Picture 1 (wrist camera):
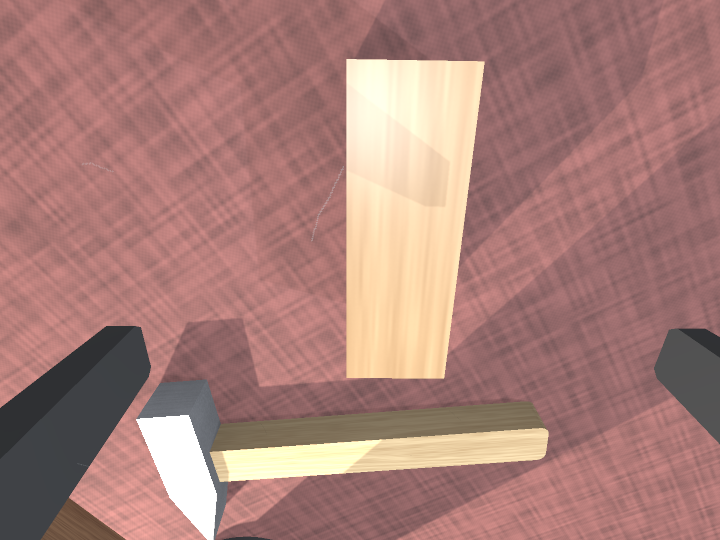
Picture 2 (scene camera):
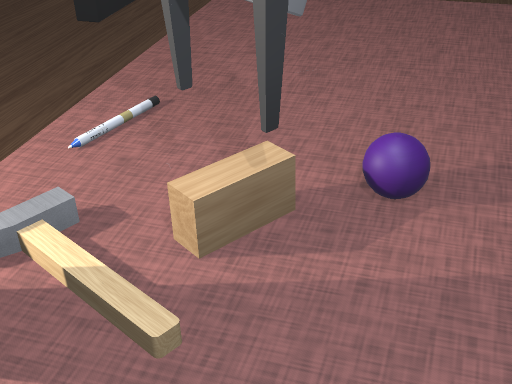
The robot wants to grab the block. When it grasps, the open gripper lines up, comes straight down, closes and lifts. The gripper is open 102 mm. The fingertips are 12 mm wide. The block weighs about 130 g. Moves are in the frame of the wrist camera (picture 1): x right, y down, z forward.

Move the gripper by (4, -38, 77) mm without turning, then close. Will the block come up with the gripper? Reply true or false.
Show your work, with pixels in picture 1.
Open fingertips: (263, 211) and (524, 213)
Their height above the table: 22 mm
Way in: clear.
The fingers overlap it by 33 mm from their tips.
Width at the pads: 36 mm
Once gripped, the pads press on it head-on.
Weight: about 130 g
Center of mass: (395, 220), 2 mm horizontally from the middle of where it's gripped
The pads can hold that.
Answer: true

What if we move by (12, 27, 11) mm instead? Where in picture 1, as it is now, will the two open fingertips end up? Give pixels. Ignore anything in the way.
(226, 460) and (678, 460)

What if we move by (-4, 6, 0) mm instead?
(123, 378) and (638, 379)

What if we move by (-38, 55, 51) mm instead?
(112, 487) and (427, 487)

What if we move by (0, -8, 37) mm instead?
(215, 295) and (564, 297)
